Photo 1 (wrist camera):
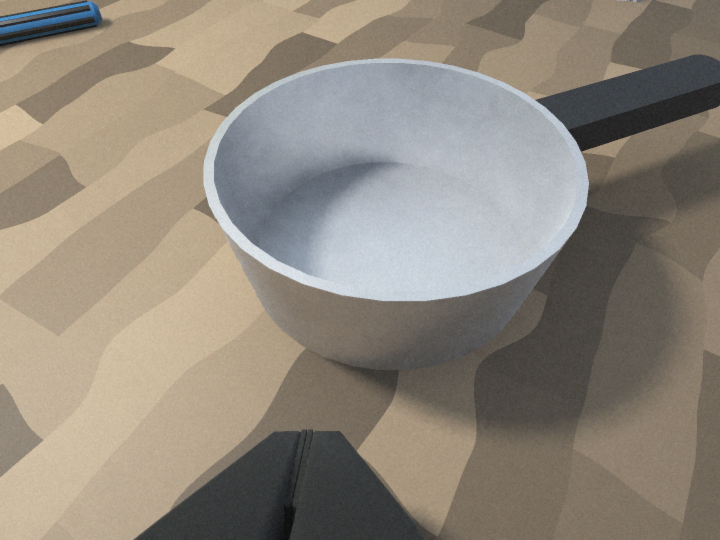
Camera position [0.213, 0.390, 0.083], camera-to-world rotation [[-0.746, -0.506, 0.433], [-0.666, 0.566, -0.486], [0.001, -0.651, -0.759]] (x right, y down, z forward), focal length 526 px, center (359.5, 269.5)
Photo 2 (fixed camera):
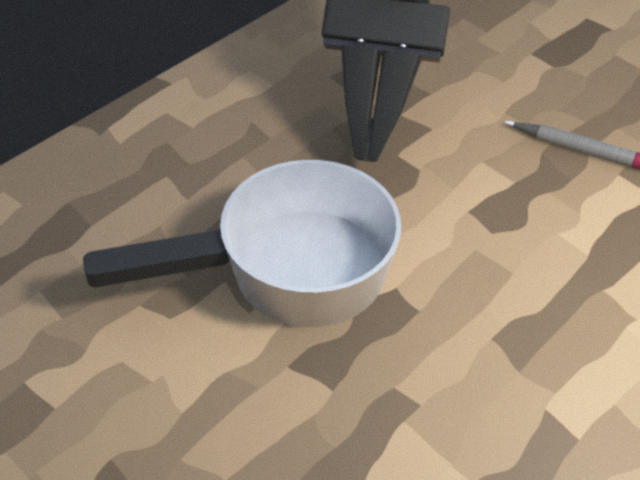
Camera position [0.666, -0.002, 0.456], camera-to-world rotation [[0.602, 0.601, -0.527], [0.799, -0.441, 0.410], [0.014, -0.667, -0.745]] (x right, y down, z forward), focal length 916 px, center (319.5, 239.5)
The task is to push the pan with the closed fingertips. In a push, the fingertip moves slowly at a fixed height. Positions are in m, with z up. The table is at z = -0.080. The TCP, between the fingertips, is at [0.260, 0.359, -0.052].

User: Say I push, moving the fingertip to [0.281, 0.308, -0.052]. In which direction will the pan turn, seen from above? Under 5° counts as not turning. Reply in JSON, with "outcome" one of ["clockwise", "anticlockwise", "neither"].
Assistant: {"outcome": "neither"}
